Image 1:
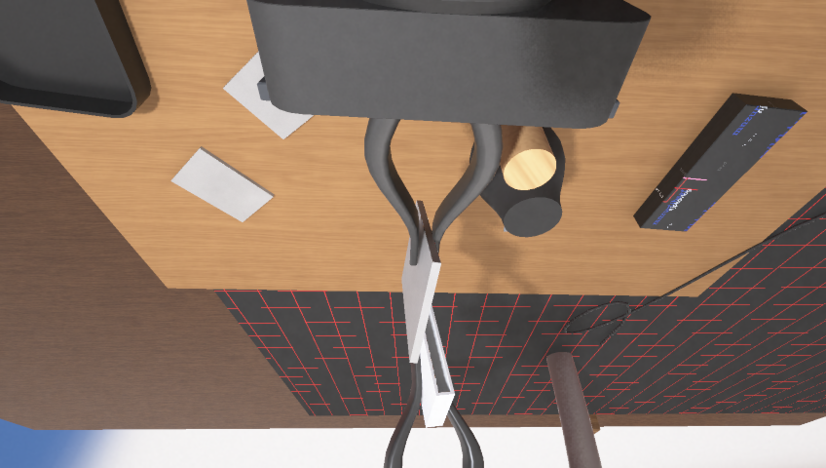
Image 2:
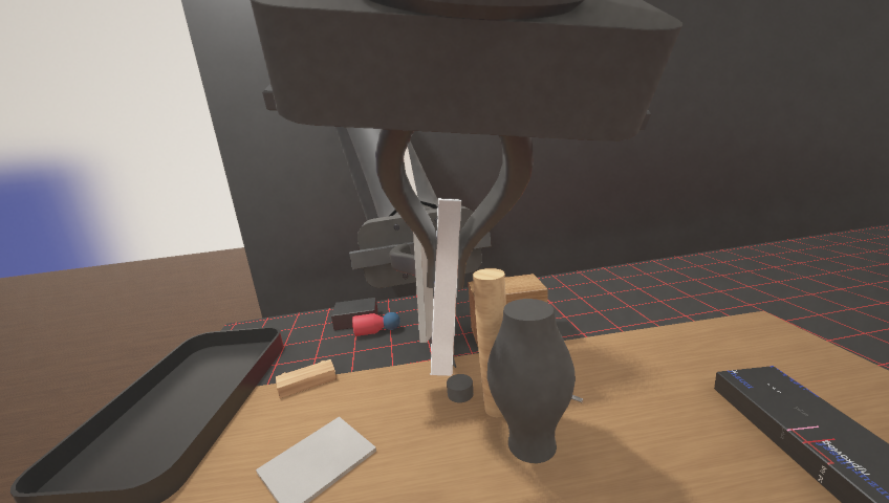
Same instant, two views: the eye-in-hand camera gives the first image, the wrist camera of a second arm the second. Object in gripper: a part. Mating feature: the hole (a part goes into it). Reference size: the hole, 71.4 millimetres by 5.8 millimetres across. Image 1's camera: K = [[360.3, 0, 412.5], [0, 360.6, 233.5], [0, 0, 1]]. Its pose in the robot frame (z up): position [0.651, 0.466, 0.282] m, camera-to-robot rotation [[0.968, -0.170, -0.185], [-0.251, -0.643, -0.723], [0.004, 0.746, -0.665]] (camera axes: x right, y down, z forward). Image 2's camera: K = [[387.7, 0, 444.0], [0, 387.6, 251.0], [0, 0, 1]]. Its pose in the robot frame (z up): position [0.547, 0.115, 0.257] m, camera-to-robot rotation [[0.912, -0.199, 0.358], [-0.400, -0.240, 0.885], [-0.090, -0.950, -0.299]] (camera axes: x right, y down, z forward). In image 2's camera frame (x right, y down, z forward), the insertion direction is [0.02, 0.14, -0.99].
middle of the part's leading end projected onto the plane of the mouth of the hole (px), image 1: [406, 325]
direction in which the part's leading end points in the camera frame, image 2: [-0.06, -0.09, -0.99]
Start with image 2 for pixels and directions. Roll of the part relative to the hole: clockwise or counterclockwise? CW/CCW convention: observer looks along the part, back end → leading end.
clockwise
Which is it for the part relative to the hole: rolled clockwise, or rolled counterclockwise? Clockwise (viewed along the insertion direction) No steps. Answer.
clockwise
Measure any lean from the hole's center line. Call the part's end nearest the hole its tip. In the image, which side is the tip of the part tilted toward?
Left
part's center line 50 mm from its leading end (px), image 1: [425, 231]
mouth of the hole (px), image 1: [429, 329]
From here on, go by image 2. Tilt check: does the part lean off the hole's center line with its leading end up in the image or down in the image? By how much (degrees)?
up, 13 degrees
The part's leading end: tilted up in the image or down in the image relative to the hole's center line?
up
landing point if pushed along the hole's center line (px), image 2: [418, 279]
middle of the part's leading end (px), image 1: [408, 314]
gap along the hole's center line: 9.4 mm
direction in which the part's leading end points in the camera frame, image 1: [-0.17, 0.89, 0.42]
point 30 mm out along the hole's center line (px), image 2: [443, 263]
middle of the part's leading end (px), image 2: [419, 276]
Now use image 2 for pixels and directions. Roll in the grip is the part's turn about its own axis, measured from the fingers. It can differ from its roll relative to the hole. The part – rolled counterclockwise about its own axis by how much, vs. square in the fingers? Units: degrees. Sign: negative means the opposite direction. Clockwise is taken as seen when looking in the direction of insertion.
6
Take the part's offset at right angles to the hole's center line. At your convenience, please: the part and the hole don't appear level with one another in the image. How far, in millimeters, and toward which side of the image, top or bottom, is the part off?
Toward the bottom, 3.0 mm
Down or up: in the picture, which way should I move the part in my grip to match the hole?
up
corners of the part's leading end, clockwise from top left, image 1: [401, 279], [407, 279], [417, 363], [409, 363]
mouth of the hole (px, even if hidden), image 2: [444, 274]
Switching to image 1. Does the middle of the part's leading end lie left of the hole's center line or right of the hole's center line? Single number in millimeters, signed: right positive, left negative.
-13.2
